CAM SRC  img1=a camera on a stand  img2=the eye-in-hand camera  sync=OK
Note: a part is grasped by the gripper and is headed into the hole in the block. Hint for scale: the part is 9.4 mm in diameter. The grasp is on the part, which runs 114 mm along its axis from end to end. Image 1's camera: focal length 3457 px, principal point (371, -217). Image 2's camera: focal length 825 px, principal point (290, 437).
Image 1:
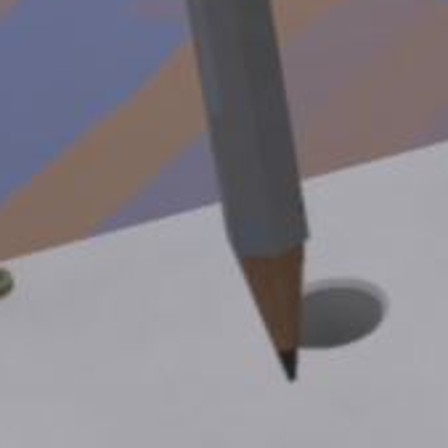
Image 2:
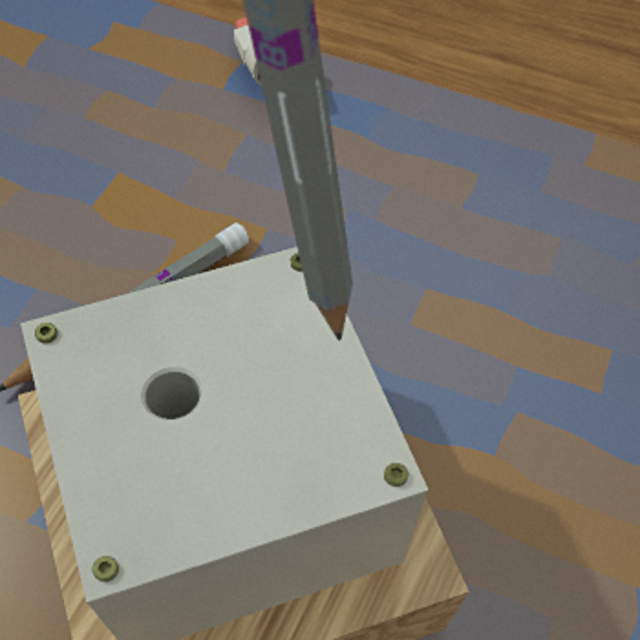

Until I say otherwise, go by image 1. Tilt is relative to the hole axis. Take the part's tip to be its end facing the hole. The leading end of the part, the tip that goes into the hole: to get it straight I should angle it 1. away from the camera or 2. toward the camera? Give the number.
1
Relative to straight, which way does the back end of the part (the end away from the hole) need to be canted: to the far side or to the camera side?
Camera side
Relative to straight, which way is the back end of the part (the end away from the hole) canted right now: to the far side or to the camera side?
Far side
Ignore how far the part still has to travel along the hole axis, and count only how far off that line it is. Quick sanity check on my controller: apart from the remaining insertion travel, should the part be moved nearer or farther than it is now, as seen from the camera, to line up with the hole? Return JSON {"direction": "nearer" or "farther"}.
{"direction": "farther"}
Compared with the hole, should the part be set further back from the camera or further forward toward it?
Further back
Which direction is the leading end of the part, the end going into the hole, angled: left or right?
left
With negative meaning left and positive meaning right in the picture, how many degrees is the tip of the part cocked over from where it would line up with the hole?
-2°
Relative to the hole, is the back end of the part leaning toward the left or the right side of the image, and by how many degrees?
Toward the right side, 2 degrees
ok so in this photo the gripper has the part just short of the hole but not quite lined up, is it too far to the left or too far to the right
too far to the left
